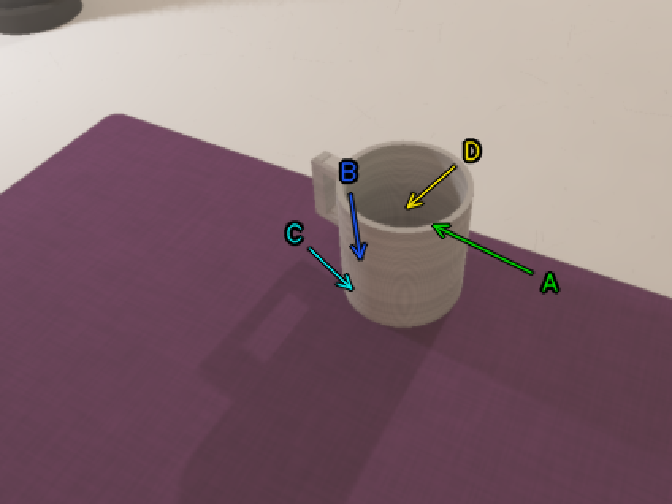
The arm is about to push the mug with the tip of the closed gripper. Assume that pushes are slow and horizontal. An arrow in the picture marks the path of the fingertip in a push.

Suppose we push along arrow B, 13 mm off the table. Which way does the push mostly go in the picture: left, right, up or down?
down

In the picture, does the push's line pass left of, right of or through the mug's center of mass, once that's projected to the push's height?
Left of it

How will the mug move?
It slides, and turns counterclockwise by about 40° (seen from above).
